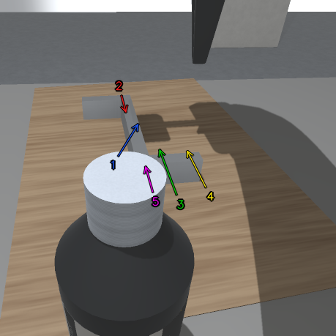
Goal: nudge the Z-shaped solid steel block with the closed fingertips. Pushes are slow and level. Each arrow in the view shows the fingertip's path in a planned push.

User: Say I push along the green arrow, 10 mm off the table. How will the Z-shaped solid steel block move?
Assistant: It slides, and turns counterclockwise by about 5° (seen from above).
